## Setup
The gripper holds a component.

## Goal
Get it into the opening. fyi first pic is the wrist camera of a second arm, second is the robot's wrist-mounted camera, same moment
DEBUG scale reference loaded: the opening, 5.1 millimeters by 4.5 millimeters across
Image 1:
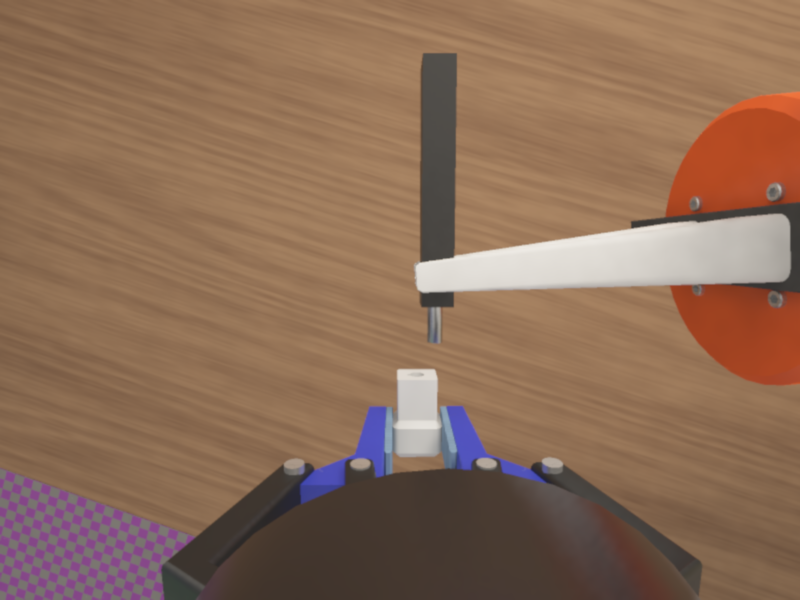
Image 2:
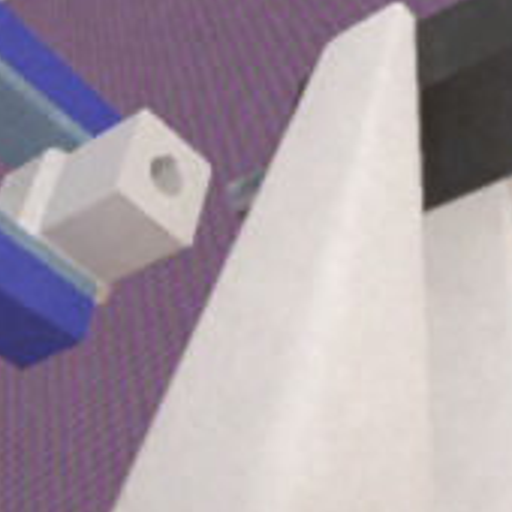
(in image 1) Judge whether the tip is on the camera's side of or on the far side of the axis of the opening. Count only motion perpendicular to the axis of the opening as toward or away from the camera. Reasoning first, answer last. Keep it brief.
Image 1: tip at (435, 342), opening at (416, 374)
Image 2: tip at (240, 201), opening at (166, 176)
Let g be the gap along the axis, d the offset away from image 1's camera, and s the offset to the right in image 1
s ≈ 5.7 mm
In image 1 it looks 9.8 mm out along the axis: 0.95 g + 0.3 d - 0.01 s = 9.8
In image 2 it looks 5.4 mm across the axis (down is positive): 0.89 d + 0.47 s = 5.4
Solving: g = 9.4 mm, d = 3.1 mm
=> Far side

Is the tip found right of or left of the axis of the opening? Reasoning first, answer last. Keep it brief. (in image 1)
Tip at (435, 342), opening at (416, 374)
Gap along the axis ≈ 9.3 mm
Pushed straight in, it lands at (435, 371)
Its miss has a component of 18.6 px right
Scale that way ≈ 3.29 px/mm
Offset = 18.6 / 3.29 = 5.7 mm
=> Right

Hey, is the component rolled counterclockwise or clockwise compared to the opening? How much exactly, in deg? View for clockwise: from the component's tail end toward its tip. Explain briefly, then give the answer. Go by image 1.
Across its tip, its midline runs from (428, 342) to (443, 342)
Matched to the opening, that would run from (428, 342) to (443, 342)
So it's rolled about 0°
=> 0 degrees

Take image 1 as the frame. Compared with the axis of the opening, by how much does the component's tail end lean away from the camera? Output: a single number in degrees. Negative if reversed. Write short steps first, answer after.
If it were straight, the component would be seen about 76° from end-on
It's seen about 79° from end-on
Its tail end leans 79 - 76 = 3° away from the camera, so its tip points towards the camera
=> +3

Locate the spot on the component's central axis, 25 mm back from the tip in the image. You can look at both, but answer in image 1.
(436, 259)

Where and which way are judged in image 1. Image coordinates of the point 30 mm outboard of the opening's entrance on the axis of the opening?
(417, 275)

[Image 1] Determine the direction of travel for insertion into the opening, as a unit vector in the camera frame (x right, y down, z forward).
[0.00, 0.99, 0.15]

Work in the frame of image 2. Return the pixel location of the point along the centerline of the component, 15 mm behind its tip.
(365, 144)

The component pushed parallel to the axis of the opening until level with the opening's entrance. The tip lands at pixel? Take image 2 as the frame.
(173, 235)

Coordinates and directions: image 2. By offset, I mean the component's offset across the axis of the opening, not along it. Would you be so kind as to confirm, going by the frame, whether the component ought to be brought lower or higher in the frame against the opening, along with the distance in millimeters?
Higher, 5.5 mm

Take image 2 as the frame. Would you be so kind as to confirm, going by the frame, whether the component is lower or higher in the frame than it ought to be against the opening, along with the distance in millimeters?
Lower, 5.5 mm
